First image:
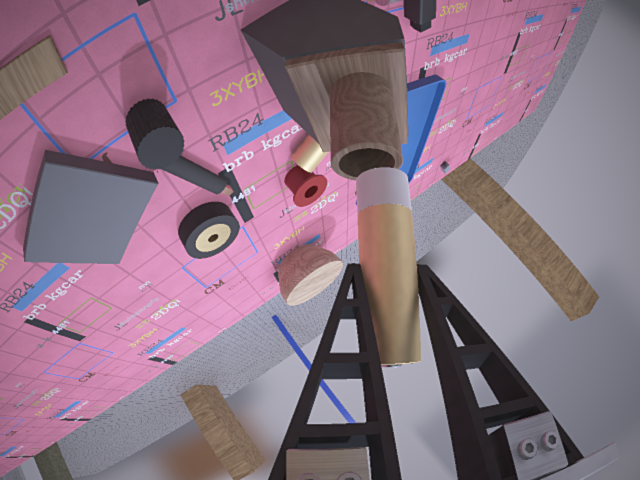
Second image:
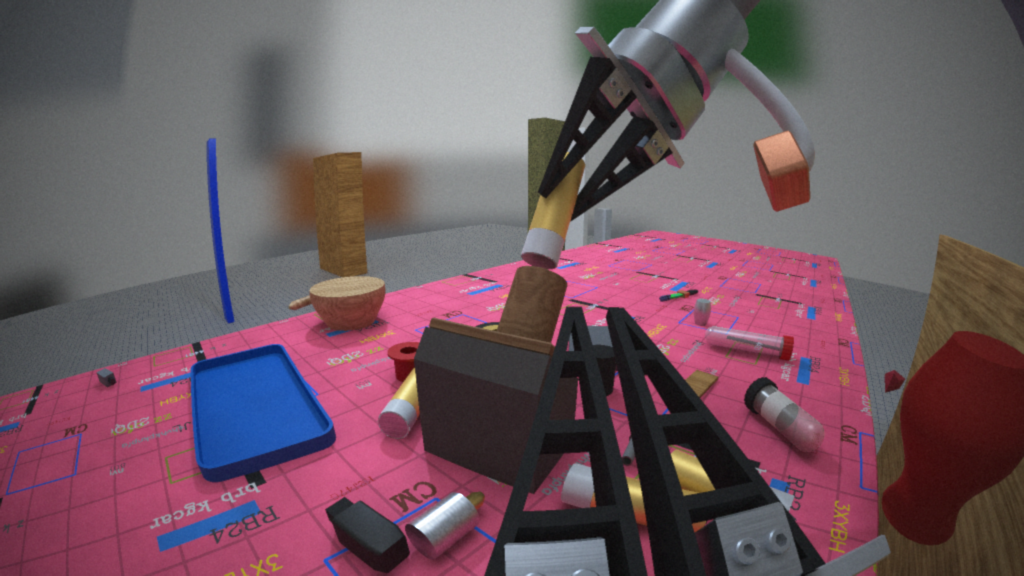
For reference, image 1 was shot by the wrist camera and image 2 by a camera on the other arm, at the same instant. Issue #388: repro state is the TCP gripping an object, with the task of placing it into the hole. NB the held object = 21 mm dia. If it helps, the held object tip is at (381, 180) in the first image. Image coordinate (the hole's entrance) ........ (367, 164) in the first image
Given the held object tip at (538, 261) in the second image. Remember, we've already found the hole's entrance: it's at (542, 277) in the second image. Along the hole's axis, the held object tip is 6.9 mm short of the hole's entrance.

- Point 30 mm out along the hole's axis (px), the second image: (556, 230)
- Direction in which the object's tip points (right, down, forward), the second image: [-0.30, 0.91, -0.30]
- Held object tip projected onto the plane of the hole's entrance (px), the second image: (535, 272)
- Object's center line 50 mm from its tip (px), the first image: (389, 306)
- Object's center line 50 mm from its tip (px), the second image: (561, 187)
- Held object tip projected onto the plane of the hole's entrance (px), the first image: (380, 165)

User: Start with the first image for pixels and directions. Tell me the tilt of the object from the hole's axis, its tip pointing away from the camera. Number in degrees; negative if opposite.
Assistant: 0

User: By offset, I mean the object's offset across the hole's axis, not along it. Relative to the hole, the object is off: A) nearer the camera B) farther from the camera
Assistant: B

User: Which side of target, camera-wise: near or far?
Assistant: Far.
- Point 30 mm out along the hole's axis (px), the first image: (371, 233)

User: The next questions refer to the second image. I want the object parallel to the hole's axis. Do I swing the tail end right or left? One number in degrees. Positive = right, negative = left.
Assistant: 0
